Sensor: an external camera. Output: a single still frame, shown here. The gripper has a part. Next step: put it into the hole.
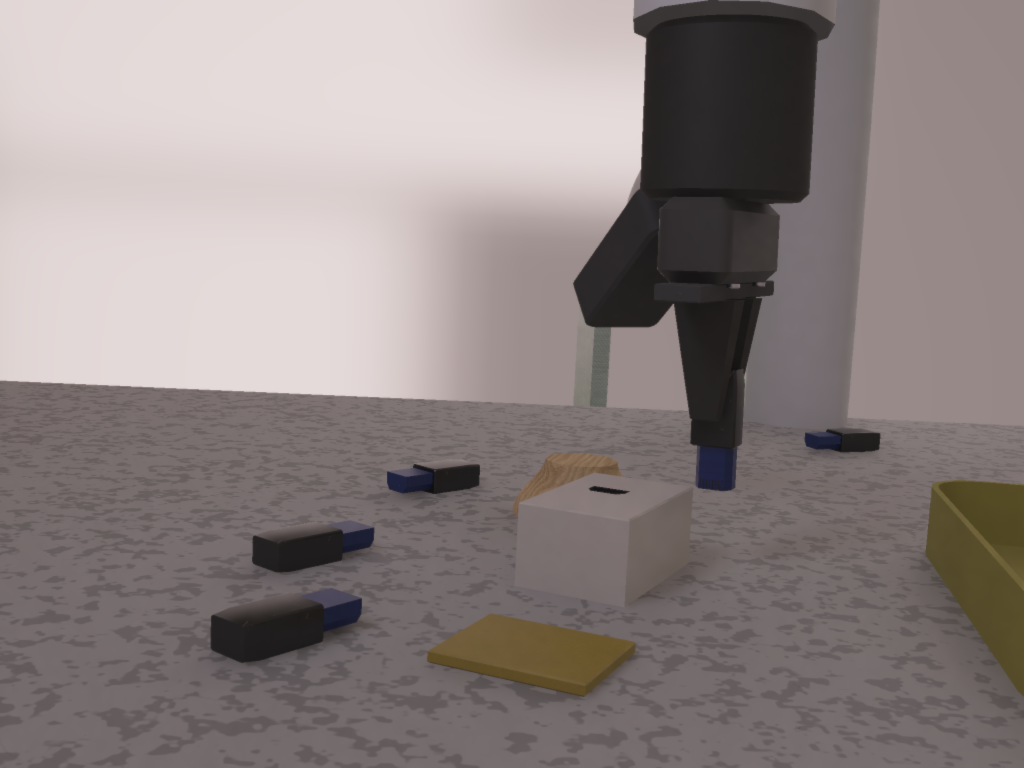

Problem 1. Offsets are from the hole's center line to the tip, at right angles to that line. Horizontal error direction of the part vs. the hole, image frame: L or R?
R
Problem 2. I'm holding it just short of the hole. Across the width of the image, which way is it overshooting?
To the right.
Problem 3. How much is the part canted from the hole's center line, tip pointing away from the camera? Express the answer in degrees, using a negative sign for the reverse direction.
0
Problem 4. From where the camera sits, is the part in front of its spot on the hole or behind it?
behind
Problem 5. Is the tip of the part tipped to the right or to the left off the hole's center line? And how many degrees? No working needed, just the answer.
right, 1°
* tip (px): (713, 488)
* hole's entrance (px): (607, 490)
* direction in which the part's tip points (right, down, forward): [-0.03, 0.99, 0.12]
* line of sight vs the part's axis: 79°
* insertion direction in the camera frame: [-0.05, 0.99, 0.13]
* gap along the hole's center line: 1.8 mm
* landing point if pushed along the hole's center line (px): (713, 492)
